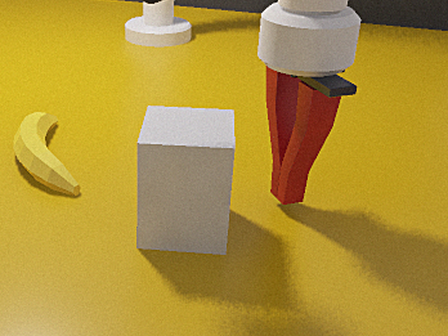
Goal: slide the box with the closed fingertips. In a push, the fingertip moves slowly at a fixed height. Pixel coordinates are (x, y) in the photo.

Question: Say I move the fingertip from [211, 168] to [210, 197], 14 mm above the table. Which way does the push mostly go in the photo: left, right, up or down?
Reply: down

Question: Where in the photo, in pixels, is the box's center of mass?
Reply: [185, 178]

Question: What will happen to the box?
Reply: It slides, and turns clockwise by about 40° (seen from above).
